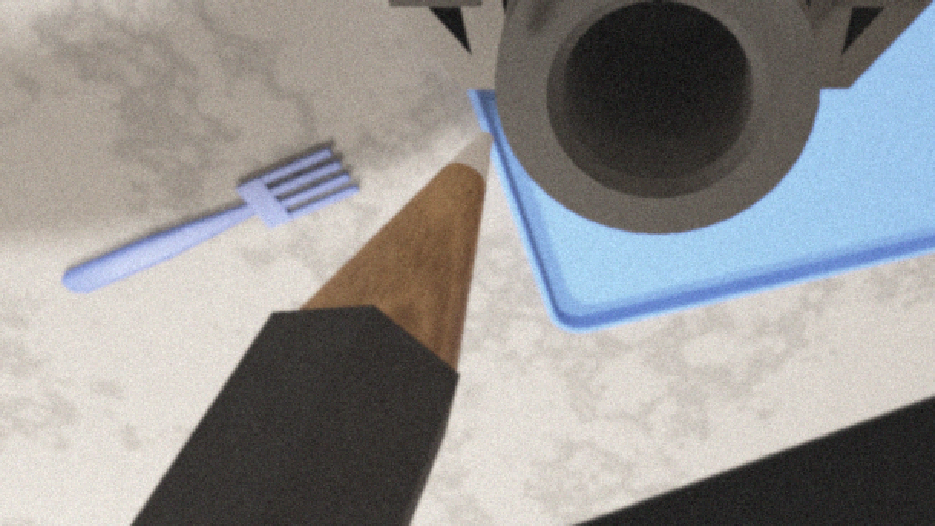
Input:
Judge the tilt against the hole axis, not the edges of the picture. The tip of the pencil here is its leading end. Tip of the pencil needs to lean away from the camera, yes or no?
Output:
No
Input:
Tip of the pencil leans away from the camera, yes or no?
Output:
Yes
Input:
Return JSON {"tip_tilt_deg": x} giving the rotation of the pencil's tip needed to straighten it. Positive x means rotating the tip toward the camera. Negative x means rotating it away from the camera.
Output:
{"tip_tilt_deg": 4}
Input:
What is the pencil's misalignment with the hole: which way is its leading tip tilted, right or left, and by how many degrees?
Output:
Right, 8 degrees
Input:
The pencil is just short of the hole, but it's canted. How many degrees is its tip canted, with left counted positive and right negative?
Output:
-8°
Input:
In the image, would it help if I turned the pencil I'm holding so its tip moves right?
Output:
No
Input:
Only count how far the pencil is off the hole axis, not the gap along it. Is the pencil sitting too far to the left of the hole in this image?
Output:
Yes
